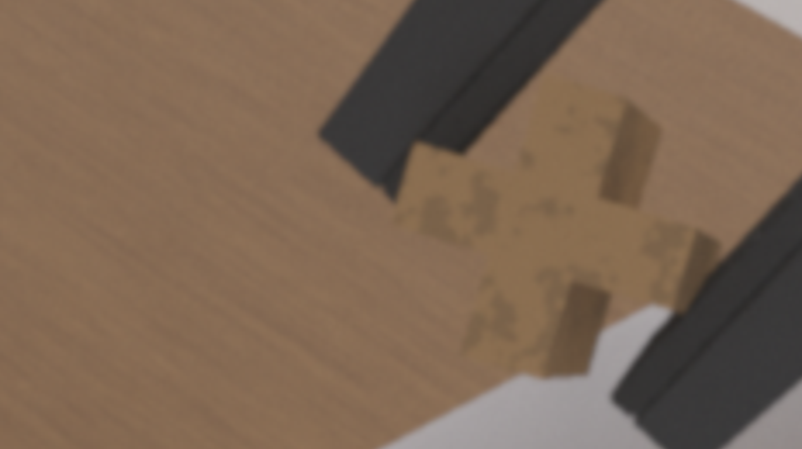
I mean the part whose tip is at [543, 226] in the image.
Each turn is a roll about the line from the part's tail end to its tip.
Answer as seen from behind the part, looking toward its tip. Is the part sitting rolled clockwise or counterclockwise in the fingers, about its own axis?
Clockwise

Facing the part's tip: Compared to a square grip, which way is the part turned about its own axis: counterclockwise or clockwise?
Counterclockwise

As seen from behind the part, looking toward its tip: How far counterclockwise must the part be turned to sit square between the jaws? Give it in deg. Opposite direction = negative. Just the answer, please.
26

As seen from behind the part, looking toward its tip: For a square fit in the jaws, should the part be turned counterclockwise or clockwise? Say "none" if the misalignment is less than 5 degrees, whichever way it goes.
Counterclockwise
